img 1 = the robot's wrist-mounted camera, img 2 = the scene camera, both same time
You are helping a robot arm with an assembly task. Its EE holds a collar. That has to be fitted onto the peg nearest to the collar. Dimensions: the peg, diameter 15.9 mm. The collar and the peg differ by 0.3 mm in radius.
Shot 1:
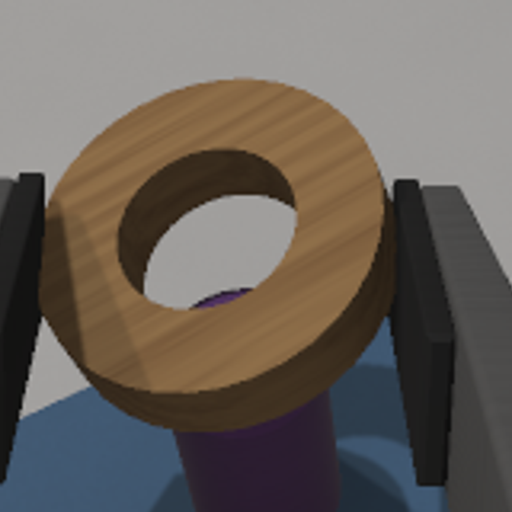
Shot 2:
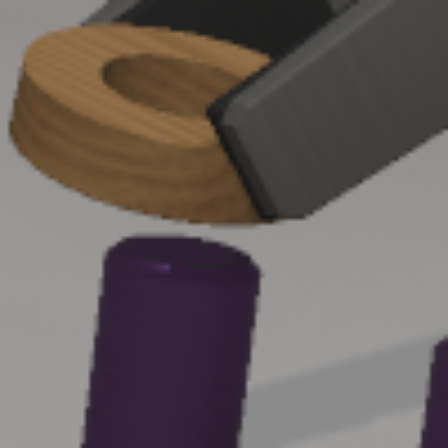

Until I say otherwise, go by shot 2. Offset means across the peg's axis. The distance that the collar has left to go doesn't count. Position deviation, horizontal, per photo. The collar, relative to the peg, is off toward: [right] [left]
Left
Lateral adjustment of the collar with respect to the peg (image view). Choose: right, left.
Right
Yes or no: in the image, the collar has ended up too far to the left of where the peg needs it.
Yes
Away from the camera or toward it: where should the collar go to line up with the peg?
Away from it
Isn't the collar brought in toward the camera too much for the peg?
Yes
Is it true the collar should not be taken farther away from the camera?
No
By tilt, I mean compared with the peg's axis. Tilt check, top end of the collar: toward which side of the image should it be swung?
Left
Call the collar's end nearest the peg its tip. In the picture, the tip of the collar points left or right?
left
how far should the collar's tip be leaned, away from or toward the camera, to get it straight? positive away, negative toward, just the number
-9°
